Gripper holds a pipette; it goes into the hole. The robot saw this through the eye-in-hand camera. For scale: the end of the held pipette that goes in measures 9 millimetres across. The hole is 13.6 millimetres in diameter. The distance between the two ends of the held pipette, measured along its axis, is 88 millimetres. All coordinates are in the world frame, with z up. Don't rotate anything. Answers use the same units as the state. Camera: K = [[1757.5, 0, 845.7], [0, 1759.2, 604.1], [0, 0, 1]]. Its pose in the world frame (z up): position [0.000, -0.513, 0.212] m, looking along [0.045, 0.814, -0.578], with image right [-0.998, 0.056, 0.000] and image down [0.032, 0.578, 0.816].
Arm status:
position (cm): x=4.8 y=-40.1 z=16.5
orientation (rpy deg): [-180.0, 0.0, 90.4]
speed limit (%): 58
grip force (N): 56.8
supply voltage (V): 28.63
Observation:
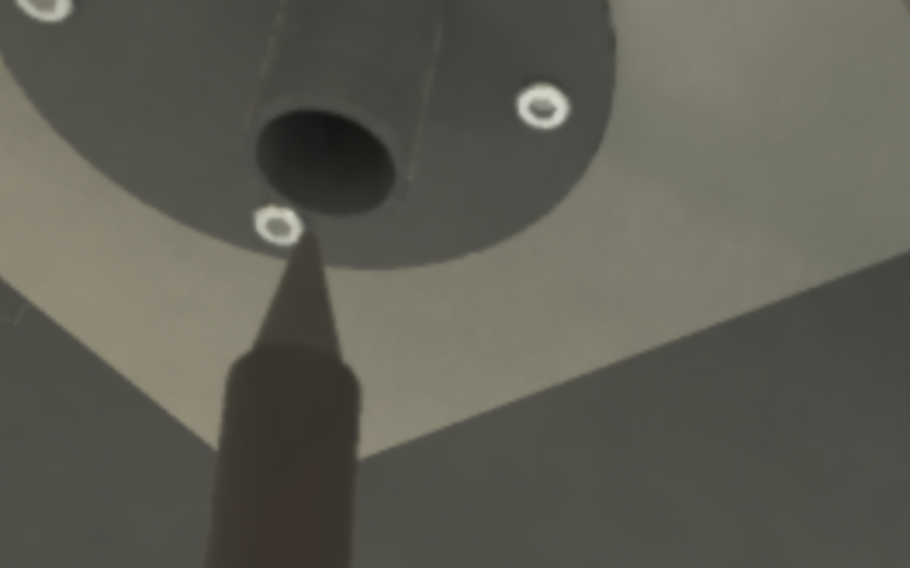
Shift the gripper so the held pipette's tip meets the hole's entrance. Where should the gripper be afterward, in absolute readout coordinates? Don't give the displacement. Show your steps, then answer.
Now at x=4.8 y=-40.1 z=16.5
Move by x=0.1 y=0.2 z=-1.2
x: 4.8 + 0.1 = 4.9
y: -40.1 + 0.2 = -39.9
z: 16.5 - 1.2 = 15.3
So: x=4.9 y=-39.9 z=15.3
